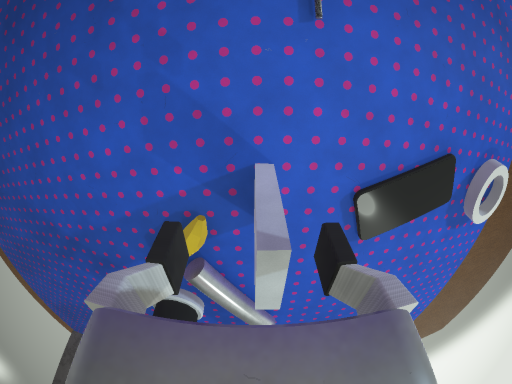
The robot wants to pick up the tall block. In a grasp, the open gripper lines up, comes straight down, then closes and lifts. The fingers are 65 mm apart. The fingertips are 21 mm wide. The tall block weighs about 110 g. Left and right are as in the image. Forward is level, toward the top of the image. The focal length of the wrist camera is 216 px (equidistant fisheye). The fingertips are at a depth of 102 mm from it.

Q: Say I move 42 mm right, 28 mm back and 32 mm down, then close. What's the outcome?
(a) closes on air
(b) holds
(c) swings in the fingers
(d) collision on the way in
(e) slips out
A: d
